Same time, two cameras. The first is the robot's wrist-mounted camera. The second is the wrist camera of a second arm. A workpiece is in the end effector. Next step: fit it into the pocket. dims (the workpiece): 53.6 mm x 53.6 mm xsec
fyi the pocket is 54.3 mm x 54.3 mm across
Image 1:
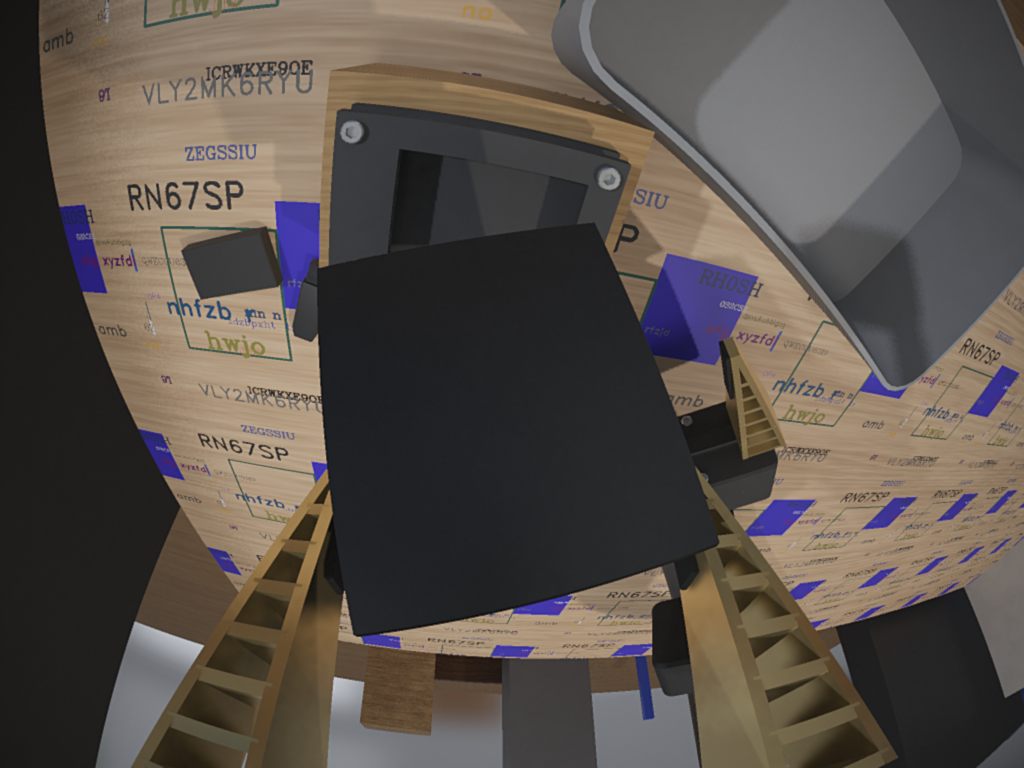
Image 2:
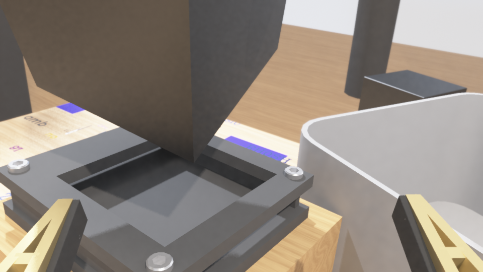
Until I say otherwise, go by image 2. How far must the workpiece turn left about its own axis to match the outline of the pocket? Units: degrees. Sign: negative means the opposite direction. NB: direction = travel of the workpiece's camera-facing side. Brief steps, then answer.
Across its leading end, its midline runs from (97, 37) to (240, 99)
Matched to the pocket, that would run from (110, 28) to (229, 111)
So it's rolled about 13° right
Final answer: 13
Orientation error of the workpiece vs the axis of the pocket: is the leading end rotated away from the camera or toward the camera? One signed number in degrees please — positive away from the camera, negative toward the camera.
27
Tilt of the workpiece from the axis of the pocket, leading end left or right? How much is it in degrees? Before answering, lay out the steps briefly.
Leading end at (165, 67)
20 mm back along its center line: (160, 13)
If it were straight, that would be at (164, 1)
The difference has a component of 3.8 px left
At about 3.55 px/mm, that's 3.8 / 3.55 = 1.1 mm
Its back end leans asin(1.1 / 20) = 3° that way, so its leading end points right
Final answer: Right, 3°
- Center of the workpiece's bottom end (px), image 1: (463, 317)
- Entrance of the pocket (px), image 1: (477, 249)
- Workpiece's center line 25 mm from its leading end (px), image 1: (486, 416)
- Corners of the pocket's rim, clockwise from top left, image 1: (399, 148), (588, 185), (541, 335), (383, 309)
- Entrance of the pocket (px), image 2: (170, 175)
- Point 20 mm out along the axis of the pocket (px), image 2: (169, 122)
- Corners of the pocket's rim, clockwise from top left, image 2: (56, 176), (173, 130), (277, 174), (164, 246)
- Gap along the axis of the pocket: 38.7 mm
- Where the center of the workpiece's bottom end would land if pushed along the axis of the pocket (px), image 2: (167, 174)
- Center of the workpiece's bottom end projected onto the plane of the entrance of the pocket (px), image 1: (473, 248)
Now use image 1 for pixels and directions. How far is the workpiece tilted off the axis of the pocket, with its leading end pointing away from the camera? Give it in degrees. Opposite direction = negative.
-22
